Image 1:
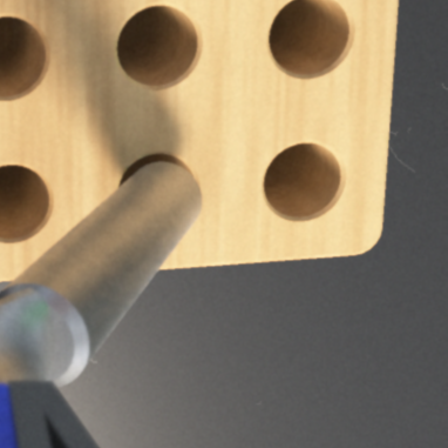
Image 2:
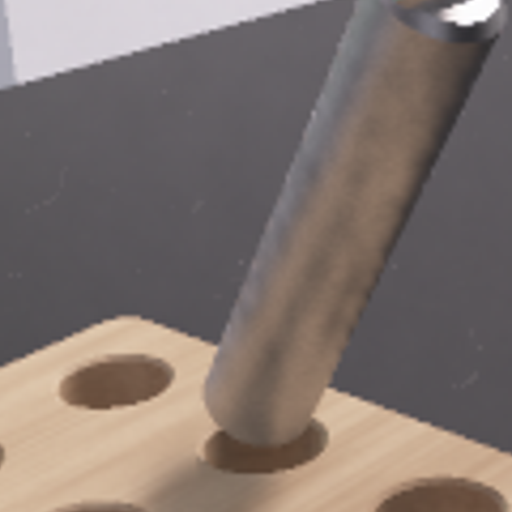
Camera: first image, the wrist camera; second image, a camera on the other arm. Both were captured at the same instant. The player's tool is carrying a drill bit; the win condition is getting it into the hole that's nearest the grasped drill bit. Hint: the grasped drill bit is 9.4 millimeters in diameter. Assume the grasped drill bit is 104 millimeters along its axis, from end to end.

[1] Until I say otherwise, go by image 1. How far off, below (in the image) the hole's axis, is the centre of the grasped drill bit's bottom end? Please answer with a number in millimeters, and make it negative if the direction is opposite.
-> -1

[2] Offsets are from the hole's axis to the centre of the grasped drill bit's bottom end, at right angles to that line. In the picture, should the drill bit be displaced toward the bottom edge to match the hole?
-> Yes

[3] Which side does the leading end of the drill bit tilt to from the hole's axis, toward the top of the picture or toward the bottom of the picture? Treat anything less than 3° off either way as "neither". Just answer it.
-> neither
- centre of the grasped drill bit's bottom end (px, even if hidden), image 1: (165, 196)
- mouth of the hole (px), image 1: (157, 192)
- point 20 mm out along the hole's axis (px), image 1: (215, 250)
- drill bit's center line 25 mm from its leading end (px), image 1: (107, 258)
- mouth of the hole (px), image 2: (263, 441)
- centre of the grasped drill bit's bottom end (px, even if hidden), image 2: (254, 407)
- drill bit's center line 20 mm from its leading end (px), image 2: (324, 251)
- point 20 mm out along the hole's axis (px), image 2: (244, 222)
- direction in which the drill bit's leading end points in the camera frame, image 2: [-0.32, 0.61, 0.72]
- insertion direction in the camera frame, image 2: [0.04, 0.90, 0.43]
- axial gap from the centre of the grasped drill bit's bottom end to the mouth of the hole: 4 mm
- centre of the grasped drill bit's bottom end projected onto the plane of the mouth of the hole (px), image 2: (257, 444)
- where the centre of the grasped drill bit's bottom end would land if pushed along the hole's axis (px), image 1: (156, 187)

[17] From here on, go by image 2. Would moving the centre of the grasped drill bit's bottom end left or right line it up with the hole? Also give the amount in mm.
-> 0 mm

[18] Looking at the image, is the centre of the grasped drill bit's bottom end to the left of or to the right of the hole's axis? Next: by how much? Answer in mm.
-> 0 mm

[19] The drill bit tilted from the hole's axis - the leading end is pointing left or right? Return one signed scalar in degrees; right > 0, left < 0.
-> -18.2

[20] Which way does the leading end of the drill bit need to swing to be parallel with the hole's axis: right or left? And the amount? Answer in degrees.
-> 18.2° right
